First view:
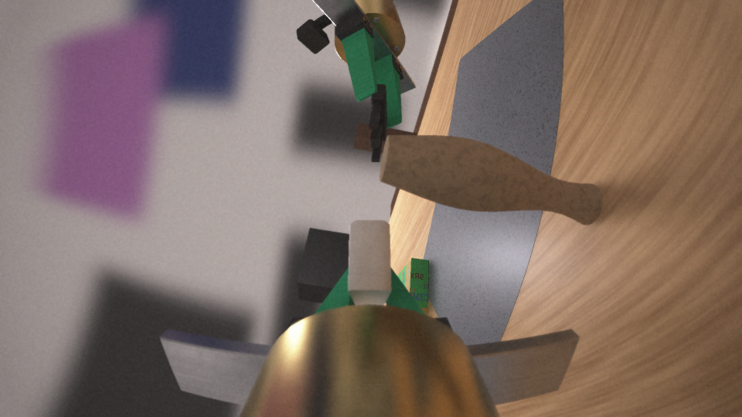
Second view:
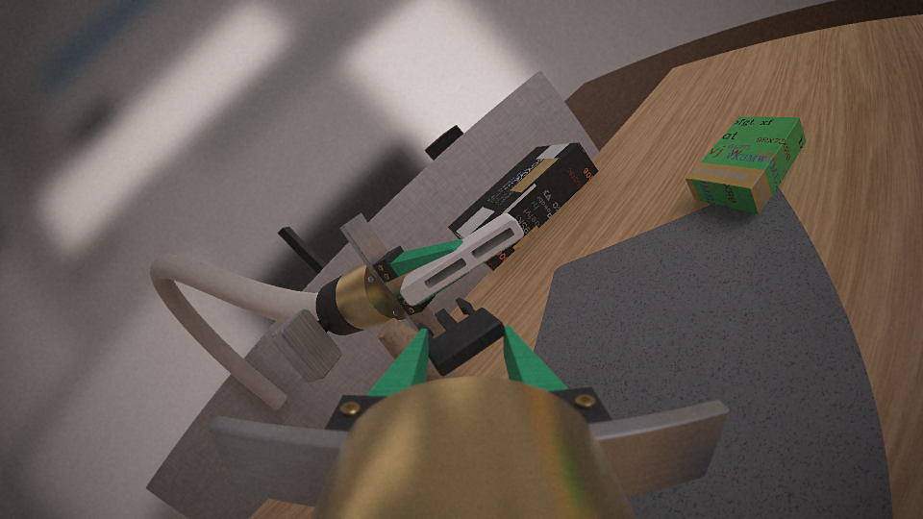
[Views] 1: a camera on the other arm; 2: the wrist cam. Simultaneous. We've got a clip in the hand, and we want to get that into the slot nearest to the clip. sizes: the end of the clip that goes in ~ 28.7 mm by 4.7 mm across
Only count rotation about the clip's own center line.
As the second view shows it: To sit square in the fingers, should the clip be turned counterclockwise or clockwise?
Clockwise
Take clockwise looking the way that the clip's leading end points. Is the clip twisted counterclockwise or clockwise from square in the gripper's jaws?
Counterclockwise
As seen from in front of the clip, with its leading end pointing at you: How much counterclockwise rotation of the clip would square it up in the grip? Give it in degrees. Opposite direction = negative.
27
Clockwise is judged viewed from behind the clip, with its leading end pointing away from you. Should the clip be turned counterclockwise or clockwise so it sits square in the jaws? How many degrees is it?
Clockwise, 27°
